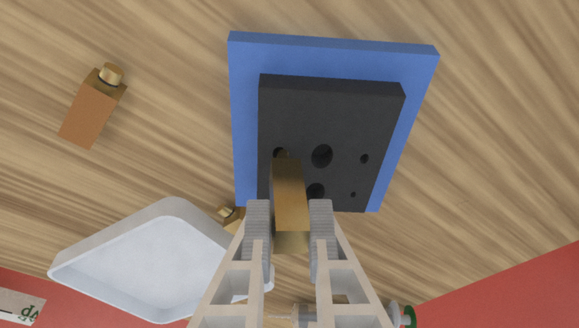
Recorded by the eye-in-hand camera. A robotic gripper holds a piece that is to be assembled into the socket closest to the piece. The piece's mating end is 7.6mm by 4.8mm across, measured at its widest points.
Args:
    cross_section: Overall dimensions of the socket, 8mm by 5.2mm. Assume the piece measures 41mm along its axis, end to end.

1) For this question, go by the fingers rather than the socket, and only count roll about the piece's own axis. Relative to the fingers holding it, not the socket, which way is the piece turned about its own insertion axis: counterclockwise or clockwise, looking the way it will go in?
Clockwise
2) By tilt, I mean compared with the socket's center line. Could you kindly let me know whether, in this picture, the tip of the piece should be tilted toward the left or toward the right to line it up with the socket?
The tip should be tilted toward the right.
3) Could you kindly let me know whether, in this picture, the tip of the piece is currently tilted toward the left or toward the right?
The tip is tilted toward the left.
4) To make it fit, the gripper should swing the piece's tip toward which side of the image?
Right
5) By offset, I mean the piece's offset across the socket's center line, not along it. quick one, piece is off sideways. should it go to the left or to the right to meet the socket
to the left
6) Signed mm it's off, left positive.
-1.5 mm
